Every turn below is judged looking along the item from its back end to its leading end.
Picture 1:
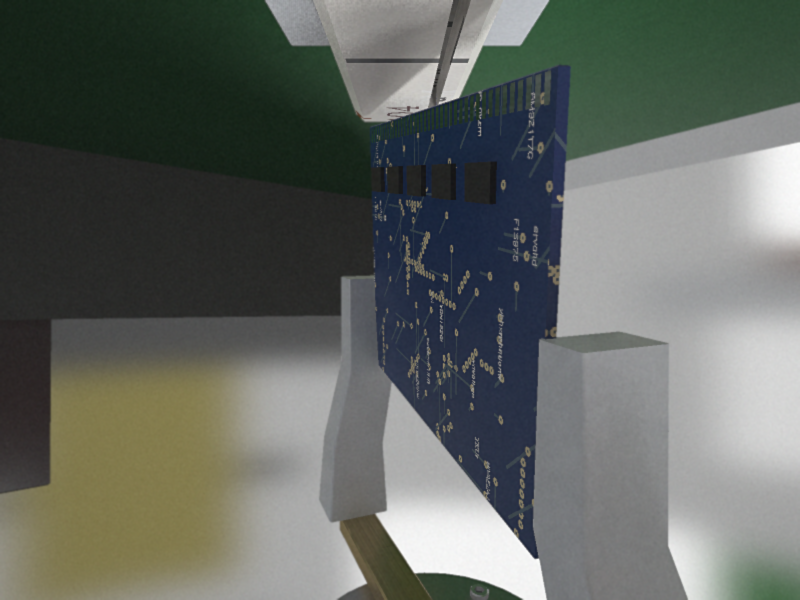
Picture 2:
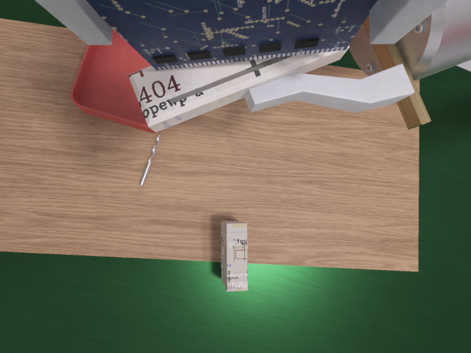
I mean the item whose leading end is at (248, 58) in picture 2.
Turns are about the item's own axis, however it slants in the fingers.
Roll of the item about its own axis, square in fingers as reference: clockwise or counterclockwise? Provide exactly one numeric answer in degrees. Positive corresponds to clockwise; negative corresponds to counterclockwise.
-4
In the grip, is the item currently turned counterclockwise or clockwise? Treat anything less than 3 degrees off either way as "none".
Counterclockwise
